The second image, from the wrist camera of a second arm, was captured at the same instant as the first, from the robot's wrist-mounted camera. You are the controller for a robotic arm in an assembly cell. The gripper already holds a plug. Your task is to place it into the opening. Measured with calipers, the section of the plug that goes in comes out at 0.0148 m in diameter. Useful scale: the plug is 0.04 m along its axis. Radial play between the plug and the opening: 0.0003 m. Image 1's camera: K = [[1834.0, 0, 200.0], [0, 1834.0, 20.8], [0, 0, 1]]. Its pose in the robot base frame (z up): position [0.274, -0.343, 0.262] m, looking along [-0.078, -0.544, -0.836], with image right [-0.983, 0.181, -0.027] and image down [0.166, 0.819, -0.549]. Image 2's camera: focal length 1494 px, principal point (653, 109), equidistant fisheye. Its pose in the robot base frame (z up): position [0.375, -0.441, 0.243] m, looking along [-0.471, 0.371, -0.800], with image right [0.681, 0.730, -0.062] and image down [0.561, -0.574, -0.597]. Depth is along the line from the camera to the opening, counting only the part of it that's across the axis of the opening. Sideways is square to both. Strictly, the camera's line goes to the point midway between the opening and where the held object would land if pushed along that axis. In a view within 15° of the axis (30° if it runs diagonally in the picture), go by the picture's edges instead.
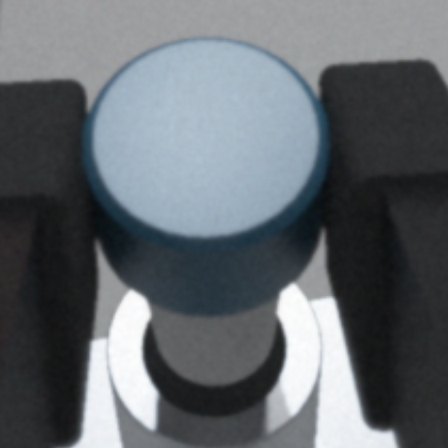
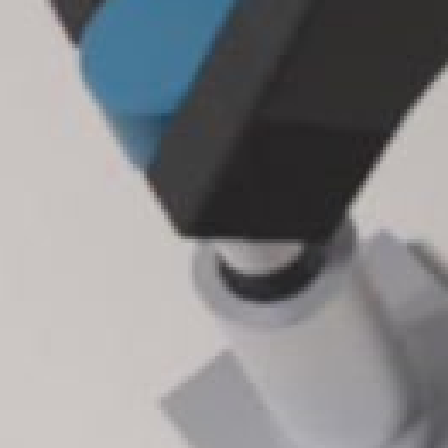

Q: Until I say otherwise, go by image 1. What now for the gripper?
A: It's lined up and straight, so slide it straight in.

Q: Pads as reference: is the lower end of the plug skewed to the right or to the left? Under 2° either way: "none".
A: none

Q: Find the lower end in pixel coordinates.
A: (215, 329)

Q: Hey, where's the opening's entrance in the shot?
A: (214, 346)

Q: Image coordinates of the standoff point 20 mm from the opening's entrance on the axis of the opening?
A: (209, 261)

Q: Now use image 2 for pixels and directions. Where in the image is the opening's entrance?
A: (272, 252)

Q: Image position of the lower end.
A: (263, 233)

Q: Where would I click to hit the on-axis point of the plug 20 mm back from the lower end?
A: (217, 141)

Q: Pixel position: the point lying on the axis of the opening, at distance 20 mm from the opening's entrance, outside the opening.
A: (228, 164)

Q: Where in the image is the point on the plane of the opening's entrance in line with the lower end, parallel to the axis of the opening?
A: (272, 251)

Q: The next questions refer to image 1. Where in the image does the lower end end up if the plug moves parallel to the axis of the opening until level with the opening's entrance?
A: (215, 346)

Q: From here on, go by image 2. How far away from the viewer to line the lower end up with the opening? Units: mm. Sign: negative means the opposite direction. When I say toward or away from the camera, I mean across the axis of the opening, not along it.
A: -0.2

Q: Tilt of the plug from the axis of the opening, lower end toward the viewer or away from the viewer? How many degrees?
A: 0°
